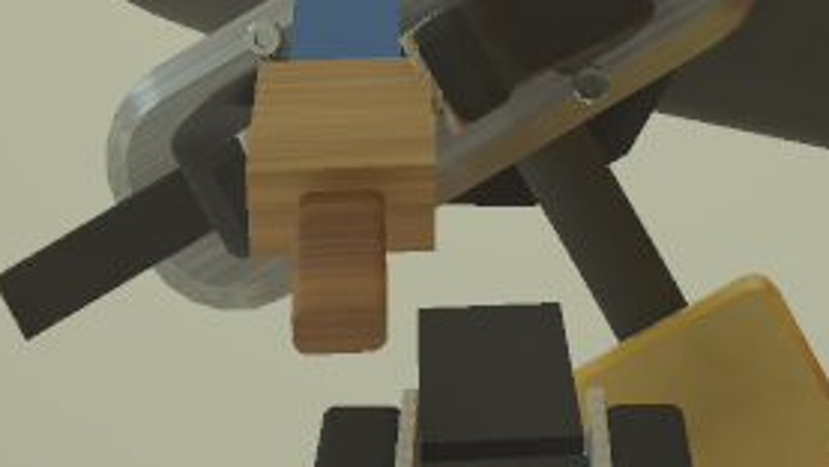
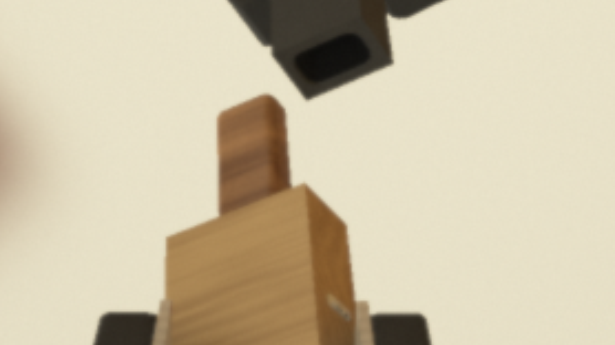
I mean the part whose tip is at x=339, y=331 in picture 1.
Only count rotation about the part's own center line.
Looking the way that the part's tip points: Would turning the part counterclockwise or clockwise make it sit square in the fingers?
clockwise
